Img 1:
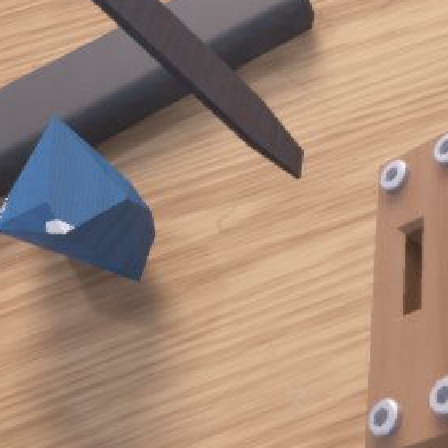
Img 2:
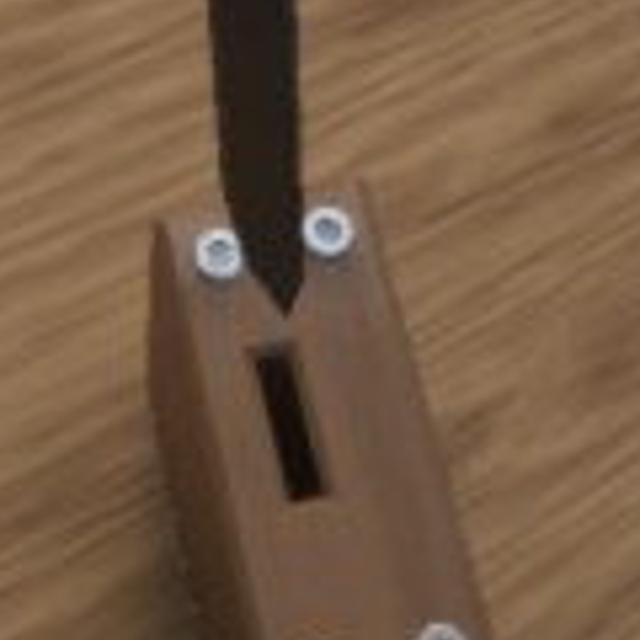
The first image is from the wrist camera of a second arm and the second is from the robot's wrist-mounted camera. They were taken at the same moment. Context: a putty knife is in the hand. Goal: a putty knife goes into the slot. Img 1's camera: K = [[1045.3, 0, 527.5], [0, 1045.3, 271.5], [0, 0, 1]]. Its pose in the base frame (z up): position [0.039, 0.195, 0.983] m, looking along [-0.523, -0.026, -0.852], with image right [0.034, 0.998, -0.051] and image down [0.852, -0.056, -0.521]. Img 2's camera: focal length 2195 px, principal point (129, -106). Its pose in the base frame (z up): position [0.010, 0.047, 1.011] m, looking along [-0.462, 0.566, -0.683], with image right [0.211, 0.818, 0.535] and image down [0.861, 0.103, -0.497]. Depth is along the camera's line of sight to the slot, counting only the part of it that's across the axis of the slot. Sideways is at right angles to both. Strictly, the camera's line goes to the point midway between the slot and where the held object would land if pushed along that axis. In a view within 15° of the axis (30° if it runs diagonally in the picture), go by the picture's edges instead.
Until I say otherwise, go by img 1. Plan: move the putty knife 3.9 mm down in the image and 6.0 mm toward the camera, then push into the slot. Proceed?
Not yet. Tilt the putty knife's back end 10.5° down in the image and 12.0° toward the camera, pivoting on its tip. Turn it 17.5° clockwise, as seen from its back end. Then make that move, and push it straight in.
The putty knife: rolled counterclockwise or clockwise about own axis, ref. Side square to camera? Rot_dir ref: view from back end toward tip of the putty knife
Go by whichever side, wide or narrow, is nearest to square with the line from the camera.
clockwise
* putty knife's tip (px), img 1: (301, 165)
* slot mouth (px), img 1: (408, 267)
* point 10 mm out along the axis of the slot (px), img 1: (357, 236)
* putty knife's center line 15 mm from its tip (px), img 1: (214, 82)
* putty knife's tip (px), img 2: (265, 286)
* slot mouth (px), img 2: (289, 424)
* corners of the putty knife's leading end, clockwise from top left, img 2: (240, 258), (246, 255), (290, 315), (284, 318)
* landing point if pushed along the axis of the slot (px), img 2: (252, 353)
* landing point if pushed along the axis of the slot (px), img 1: (401, 230)
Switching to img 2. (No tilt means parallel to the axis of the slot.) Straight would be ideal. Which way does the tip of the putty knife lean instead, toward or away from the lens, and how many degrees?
Toward the lens, 13.7°
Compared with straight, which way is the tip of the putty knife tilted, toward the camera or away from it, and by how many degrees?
Toward the camera, 13.7°
